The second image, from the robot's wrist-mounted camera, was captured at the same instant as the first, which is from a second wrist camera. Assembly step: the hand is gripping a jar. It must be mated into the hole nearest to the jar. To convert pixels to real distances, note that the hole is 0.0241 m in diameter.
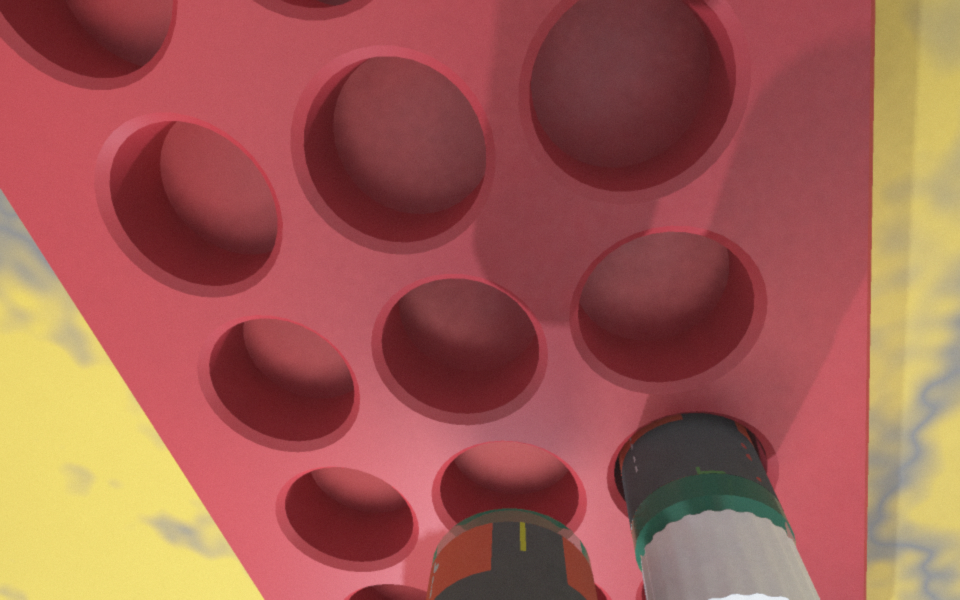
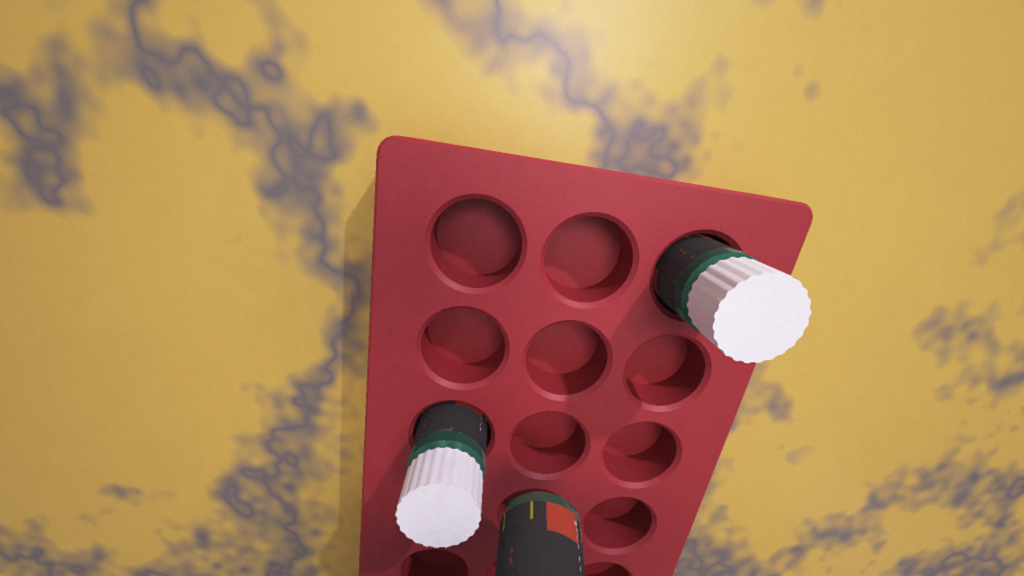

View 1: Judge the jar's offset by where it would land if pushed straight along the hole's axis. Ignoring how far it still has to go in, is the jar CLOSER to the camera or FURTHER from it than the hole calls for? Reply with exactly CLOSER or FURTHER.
CLOSER
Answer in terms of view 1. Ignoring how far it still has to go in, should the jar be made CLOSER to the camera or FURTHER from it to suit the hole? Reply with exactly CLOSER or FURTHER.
FURTHER
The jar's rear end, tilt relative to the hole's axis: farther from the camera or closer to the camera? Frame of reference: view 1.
closer
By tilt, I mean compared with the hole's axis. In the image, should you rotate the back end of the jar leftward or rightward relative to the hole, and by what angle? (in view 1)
Leftward, 2.7°
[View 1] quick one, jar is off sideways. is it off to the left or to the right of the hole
to the right
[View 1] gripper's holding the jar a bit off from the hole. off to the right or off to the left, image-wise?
to the right
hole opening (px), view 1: (508, 501)
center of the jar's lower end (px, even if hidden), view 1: (511, 561)
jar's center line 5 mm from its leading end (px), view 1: (511, 591)
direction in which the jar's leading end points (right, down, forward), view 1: [0.05, -0.35, 0.94]
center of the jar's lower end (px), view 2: (539, 513)
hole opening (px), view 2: (548, 446)
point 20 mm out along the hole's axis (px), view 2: (557, 499)
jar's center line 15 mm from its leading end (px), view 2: (539, 571)
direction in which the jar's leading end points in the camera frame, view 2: [0.05, -0.41, 0.91]
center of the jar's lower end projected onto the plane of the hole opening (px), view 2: (534, 464)
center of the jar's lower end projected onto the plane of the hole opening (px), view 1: (516, 467)
